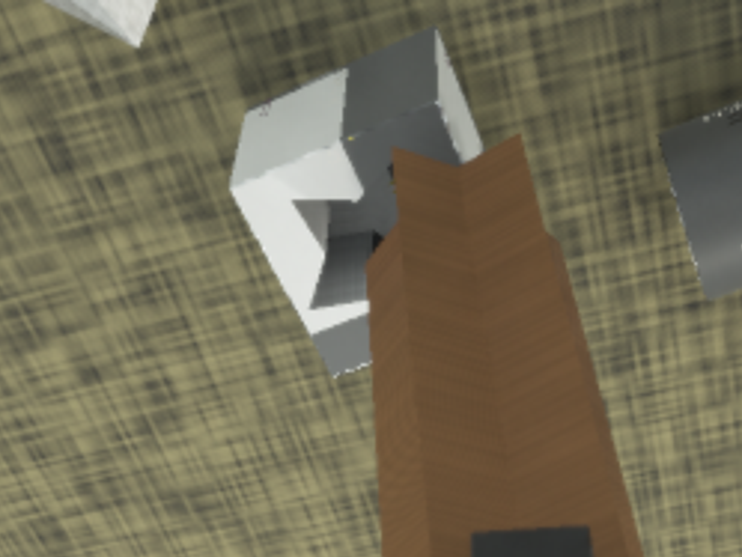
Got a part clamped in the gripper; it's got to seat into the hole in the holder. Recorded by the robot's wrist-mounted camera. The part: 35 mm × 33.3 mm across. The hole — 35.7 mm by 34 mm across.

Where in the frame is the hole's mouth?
[380, 250]
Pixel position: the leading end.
[460, 223]
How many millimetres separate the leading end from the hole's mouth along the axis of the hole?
8.5 mm
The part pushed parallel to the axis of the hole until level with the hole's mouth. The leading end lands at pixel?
[459, 201]
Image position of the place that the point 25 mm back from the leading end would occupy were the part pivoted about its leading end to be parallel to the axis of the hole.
[463, 296]
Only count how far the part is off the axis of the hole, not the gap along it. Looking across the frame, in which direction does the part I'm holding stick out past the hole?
To the right.
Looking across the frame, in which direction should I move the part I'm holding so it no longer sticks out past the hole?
To the left.
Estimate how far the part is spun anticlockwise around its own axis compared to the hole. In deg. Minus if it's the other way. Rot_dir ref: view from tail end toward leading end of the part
-18
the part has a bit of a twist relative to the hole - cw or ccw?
cw
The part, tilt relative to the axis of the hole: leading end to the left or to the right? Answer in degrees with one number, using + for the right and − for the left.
-3
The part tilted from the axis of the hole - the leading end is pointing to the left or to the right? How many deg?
left, 3 degrees
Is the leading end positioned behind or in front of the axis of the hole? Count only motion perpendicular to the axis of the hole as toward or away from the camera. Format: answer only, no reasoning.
in front
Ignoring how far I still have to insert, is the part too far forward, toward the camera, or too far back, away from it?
It's too far forward.
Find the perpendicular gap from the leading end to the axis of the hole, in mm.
17.3 mm
